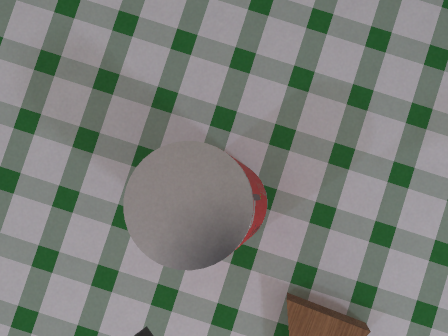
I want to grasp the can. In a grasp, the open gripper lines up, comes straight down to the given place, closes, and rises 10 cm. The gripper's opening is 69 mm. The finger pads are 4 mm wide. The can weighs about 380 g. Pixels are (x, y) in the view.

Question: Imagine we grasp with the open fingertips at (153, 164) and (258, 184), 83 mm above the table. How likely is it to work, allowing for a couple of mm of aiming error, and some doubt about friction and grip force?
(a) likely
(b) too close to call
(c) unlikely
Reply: b
